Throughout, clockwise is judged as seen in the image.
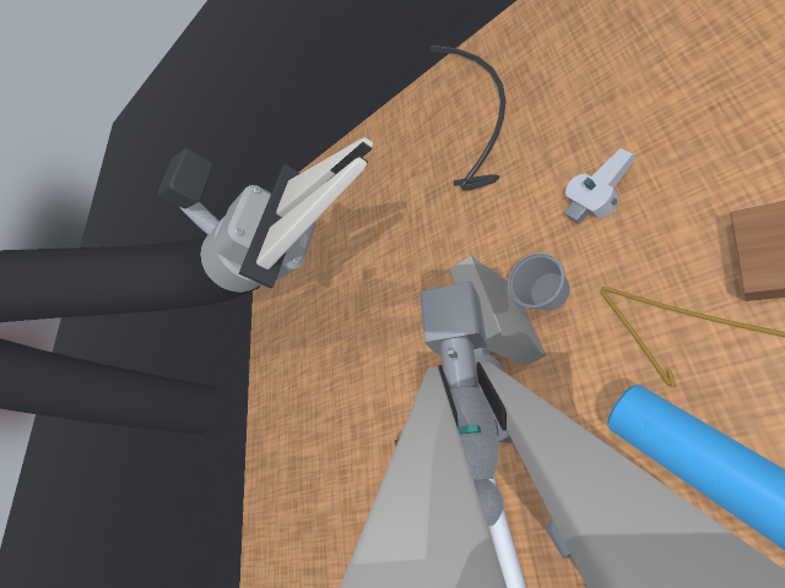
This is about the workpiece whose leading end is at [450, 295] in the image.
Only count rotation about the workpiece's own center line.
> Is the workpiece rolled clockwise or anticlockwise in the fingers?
Anticlockwise
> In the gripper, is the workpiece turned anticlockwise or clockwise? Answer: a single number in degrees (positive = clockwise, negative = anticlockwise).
-18
